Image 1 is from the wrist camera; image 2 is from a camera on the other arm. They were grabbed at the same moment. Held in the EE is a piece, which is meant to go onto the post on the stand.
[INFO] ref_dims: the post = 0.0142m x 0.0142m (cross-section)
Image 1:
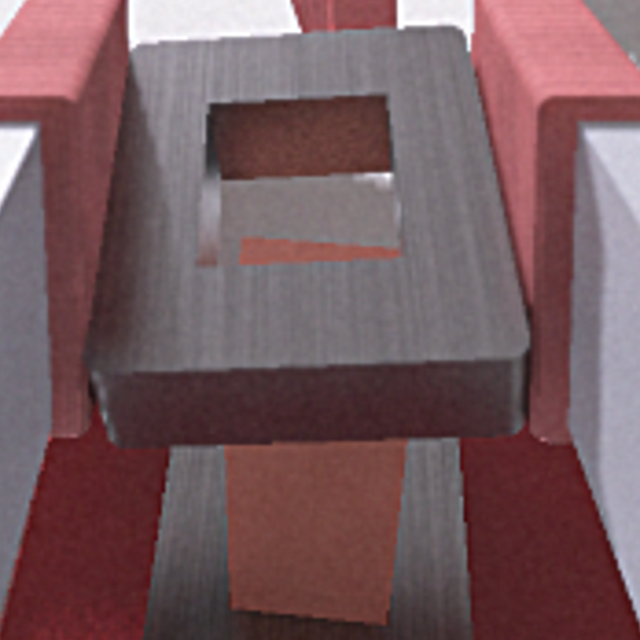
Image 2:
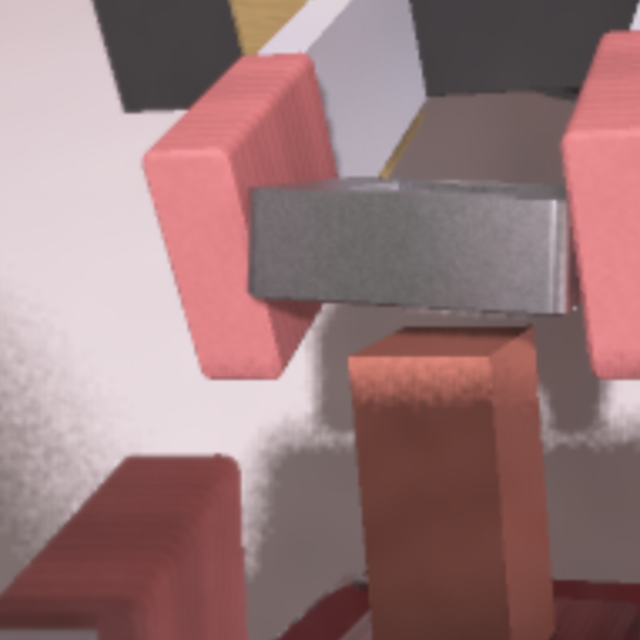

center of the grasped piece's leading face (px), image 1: (308, 253)
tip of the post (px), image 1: (319, 317)
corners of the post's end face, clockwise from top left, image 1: (241, 236), (405, 249), (411, 411), (223, 395)
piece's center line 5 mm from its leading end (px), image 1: (303, 214)
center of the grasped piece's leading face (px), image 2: (444, 288)
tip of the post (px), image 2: (443, 340)
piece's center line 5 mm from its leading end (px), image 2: (445, 237)
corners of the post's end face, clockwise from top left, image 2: (348, 356), (404, 327), (533, 325), (489, 356)
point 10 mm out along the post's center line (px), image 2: (435, 240)
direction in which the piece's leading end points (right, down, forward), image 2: [-0.03, 1.00, 0.06]
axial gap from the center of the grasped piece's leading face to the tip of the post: 5 mm
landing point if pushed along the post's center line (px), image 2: (448, 344)
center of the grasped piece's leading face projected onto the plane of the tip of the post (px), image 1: (306, 297)
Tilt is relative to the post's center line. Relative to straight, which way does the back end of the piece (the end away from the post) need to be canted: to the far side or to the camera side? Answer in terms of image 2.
Camera side
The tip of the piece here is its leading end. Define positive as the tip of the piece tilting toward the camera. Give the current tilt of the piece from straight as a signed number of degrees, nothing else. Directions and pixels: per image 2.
2
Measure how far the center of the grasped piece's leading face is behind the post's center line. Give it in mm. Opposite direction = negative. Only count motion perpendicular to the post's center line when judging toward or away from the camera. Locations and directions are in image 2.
-2
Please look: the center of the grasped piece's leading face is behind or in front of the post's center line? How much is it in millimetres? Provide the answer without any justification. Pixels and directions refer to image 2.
in front, 2 mm
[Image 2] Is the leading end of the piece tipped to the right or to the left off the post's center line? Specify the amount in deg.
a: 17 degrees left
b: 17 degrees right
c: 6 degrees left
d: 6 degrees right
c
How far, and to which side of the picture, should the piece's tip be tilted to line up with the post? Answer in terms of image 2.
6° to the right
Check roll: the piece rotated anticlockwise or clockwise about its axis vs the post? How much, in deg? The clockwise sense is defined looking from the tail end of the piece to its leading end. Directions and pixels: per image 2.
anticlockwise, 4 degrees
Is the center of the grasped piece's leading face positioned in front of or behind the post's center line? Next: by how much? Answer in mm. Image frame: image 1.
behind, 2 mm
